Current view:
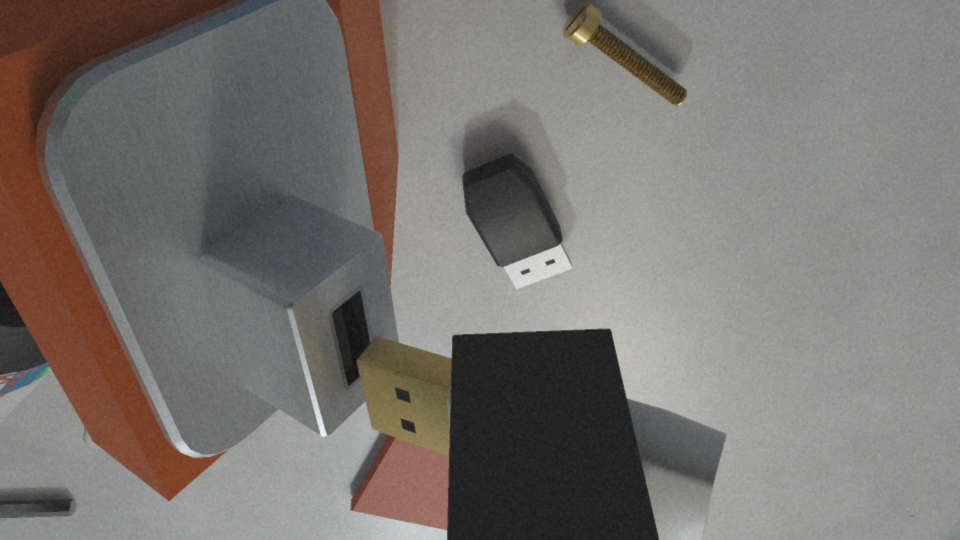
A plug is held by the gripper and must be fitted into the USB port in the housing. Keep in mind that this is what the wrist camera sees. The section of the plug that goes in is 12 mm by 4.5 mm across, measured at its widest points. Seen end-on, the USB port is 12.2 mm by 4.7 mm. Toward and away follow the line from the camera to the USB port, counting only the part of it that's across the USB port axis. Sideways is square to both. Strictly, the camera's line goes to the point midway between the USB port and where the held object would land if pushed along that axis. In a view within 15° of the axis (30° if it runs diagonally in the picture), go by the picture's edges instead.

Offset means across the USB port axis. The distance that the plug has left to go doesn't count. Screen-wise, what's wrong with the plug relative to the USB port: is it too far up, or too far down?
It's too far down on the screen.
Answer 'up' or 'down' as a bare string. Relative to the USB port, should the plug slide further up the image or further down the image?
up
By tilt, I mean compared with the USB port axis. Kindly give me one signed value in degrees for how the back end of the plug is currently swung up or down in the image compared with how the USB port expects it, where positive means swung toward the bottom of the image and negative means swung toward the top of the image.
-10°
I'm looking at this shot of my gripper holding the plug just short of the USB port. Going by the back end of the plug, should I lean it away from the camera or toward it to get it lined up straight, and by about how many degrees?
Toward the camera, 5°
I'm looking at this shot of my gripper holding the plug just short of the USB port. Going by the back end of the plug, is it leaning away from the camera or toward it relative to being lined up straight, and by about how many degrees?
Away from the camera, 5°
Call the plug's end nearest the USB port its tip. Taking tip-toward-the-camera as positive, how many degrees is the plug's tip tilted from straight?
5 degrees
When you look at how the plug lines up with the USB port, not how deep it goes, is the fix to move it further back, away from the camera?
No
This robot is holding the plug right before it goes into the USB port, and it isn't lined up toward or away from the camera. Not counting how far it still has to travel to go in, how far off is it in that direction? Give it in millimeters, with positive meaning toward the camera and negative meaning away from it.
-3.5 mm
